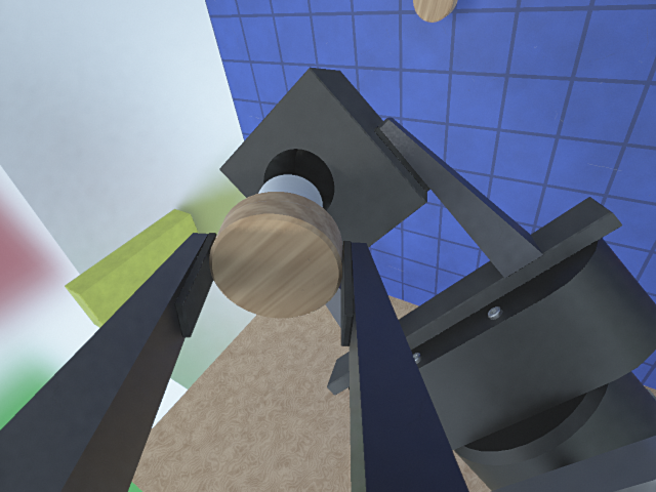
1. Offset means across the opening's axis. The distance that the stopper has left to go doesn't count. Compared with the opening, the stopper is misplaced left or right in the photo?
Left
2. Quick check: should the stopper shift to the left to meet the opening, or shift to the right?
It should shift to the right.
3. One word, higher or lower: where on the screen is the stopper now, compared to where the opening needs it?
lower
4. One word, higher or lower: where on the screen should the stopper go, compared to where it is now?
higher
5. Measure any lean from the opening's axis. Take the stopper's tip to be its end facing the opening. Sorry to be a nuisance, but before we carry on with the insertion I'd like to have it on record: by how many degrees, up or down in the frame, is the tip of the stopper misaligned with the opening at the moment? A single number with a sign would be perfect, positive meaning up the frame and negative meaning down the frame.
+13°
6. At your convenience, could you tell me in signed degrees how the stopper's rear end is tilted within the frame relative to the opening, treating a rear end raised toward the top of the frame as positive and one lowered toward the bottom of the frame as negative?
-13°
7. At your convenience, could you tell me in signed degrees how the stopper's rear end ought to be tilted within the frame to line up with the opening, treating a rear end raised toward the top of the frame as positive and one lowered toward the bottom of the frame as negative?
+13°
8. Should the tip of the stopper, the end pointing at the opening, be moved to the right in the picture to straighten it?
Yes
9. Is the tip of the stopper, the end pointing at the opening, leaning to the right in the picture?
No
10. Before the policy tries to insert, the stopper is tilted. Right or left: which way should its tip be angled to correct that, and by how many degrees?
Right, 12 degrees
